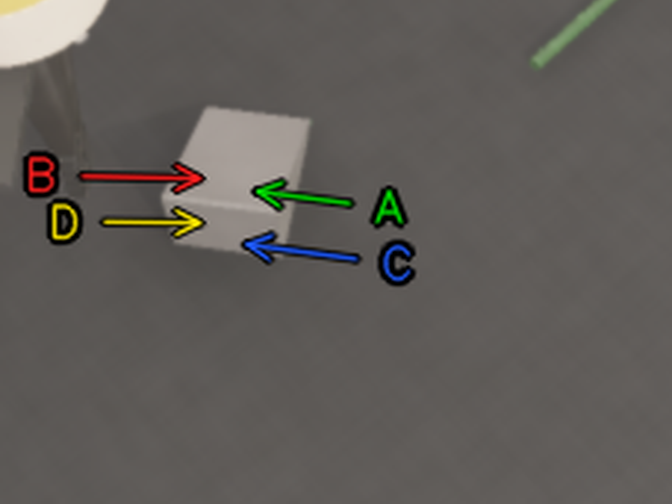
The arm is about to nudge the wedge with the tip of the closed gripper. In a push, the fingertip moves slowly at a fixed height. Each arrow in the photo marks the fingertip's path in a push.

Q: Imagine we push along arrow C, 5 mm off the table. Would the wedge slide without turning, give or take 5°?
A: No
